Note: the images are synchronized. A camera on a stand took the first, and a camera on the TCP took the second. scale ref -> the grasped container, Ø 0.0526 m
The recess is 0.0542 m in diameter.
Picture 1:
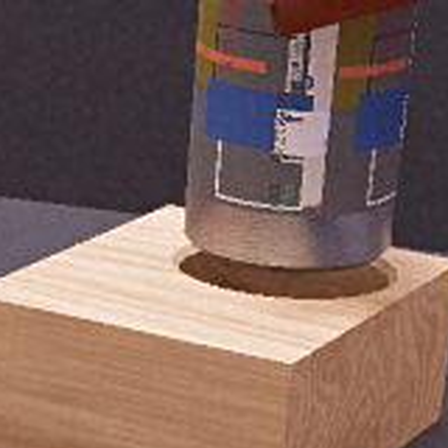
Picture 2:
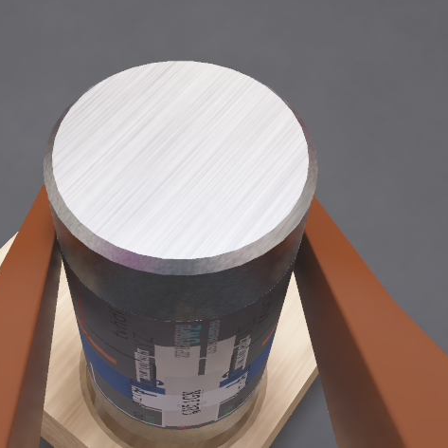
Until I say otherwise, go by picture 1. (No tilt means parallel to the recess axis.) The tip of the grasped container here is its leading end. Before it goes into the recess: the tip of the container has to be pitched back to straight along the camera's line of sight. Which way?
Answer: Toward the lens
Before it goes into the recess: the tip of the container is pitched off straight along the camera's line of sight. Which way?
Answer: Away from the lens
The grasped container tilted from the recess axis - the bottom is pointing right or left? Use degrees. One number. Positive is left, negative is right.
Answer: 0
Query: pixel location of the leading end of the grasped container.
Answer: (285, 243)
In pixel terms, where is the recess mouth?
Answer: (284, 265)
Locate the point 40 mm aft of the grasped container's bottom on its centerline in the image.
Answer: (300, 85)
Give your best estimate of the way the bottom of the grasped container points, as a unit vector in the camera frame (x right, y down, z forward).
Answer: [-0.04, 0.87, 0.49]
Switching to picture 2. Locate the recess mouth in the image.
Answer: (172, 366)
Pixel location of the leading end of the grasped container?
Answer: (174, 358)
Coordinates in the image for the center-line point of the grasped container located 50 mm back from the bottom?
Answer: (176, 276)
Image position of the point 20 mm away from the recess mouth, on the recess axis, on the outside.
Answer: (175, 339)
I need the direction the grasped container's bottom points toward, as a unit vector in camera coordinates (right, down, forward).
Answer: [0.05, 0.59, 0.80]
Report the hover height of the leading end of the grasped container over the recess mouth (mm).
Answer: 5.7 mm
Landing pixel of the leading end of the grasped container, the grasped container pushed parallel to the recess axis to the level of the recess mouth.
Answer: (174, 365)
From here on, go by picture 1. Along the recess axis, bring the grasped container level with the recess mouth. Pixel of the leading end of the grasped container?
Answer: (283, 265)
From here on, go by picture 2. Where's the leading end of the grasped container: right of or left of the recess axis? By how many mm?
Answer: Right, 0.4 mm
